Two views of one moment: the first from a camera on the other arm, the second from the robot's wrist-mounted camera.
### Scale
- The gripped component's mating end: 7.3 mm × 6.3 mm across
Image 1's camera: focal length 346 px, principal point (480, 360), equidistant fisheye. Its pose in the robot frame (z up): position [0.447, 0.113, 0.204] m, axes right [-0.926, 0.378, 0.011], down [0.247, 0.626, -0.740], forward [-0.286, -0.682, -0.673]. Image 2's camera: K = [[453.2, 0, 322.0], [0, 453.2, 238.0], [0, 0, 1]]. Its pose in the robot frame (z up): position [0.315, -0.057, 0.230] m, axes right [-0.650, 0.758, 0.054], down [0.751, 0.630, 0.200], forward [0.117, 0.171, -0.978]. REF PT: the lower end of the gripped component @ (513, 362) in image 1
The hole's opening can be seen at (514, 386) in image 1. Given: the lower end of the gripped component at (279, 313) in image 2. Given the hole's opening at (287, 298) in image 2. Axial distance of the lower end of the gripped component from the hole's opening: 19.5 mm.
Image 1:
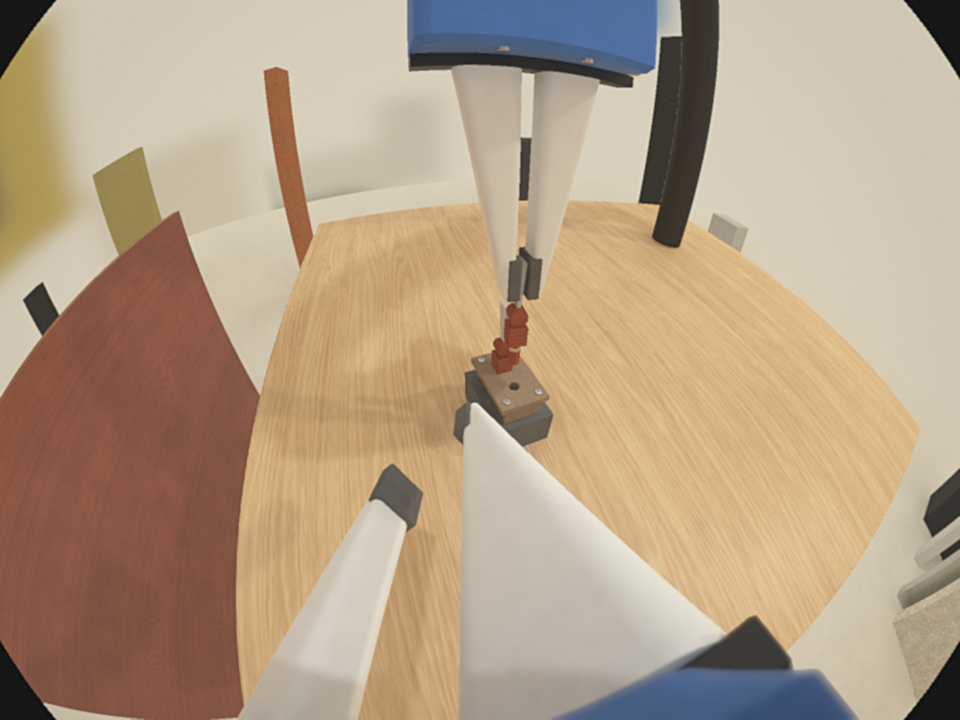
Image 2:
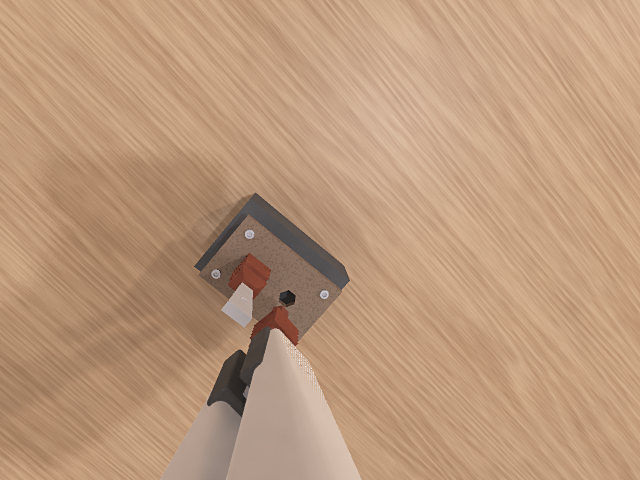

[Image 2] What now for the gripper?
Twist the gripped component 10 degrees counterclockwise, as seen from its back end. Move the gripped component 2.6 mm right and 0.5 mm away from the camera. Then push it straight in.
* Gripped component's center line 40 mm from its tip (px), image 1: (517, 305)
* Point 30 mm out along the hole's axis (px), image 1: (518, 351)
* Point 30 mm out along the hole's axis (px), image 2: (285, 325)
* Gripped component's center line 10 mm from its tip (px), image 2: (277, 322)
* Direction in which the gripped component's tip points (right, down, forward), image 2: [-0.03, -0.17, 0.99]
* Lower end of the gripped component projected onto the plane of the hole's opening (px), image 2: (281, 297)
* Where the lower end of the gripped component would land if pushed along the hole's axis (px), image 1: (511, 384)
